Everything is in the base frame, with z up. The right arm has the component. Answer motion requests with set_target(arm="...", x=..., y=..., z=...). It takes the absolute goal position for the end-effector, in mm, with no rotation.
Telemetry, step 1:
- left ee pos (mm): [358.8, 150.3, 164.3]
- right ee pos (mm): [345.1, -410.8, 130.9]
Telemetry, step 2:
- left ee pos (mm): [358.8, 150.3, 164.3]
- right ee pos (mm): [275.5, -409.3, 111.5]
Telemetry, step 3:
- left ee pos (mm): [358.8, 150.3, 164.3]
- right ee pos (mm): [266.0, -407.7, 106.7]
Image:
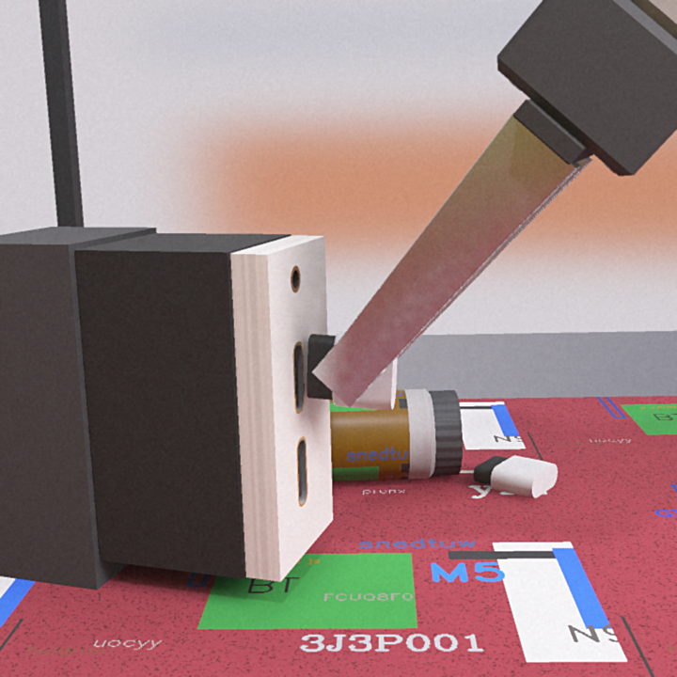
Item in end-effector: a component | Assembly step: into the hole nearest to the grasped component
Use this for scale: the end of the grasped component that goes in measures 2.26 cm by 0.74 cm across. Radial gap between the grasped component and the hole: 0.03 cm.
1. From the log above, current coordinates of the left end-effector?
[358.8, 150.3, 164.3]
